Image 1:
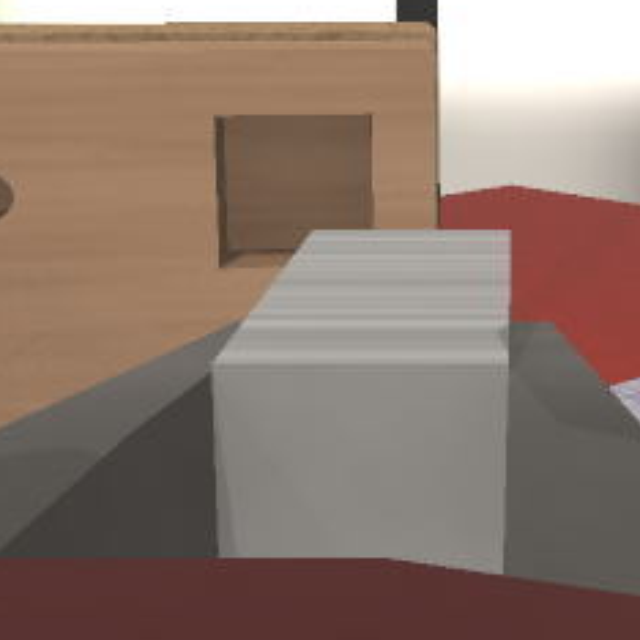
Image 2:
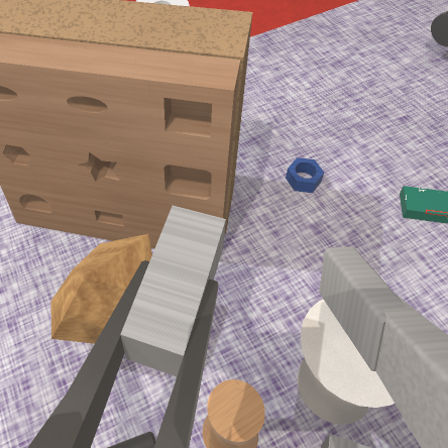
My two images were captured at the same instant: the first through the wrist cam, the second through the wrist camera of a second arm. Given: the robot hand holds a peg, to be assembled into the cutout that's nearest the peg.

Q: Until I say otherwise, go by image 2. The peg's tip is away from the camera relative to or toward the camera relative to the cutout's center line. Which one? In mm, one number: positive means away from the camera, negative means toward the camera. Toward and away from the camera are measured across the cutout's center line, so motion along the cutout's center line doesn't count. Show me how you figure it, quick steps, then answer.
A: Tip at [198, 227], cutout at [187, 118]
Gap along the axis ≈ 48.0 mm
Pushed straight in, it lands at [218, 132]
Its miss has a component of 6.5 px away from the camera
Scale that way ≈ 1.68 px/mm
Offset = 6.5 / 1.68 = 3.9 mm
Answer: 3.9
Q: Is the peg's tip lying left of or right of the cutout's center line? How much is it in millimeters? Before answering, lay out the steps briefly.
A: Tip at [198, 227], cutout at [187, 118]
Gap along the axis ≈ 48.0 mm
Pushed straight in, it lands at [218, 132]
Its miss has a component of 33.9 px right
Scale that way ≈ 2.41 px/mm
Offset = 33.9 / 2.41 = 14.1 mm
Answer: right, 14.1 mm
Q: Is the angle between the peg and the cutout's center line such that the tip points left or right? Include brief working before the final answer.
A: Tip at [198, 227]
30 mm back along its center line: [172, 302]
If it were straight, that would be at [181, 305]
The difference has a component of 9.6 px left
At about 3.15 px/mm, that's 9.6 / 3.15 = 3.0 mm
Its rear end leans asin(3.0 / 30) = 6° that way, so its tip points right
Answer: right
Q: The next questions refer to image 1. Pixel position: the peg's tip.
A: [412, 326]
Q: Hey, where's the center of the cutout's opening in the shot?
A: [295, 191]
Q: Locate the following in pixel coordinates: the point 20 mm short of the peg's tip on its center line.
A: [396, 384]
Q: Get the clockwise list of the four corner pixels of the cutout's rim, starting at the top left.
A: [213, 115], [371, 114], [373, 265], [219, 269]
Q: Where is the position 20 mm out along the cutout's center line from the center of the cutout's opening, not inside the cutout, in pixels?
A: [287, 219]
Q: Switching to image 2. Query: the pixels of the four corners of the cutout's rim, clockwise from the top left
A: [163, 97], [212, 103], [210, 137], [165, 131]
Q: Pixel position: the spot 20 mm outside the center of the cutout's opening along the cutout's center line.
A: [177, 153]
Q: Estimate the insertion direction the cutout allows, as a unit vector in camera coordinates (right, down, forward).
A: [0.24, -0.72, 0.65]
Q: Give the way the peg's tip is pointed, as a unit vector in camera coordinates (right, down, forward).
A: [0.34, -0.70, 0.63]
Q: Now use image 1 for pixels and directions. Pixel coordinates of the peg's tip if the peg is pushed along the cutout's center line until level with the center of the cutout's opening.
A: [400, 235]
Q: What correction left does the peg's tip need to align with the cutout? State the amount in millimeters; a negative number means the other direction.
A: 13.3
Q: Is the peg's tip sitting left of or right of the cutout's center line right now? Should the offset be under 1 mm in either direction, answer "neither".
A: right
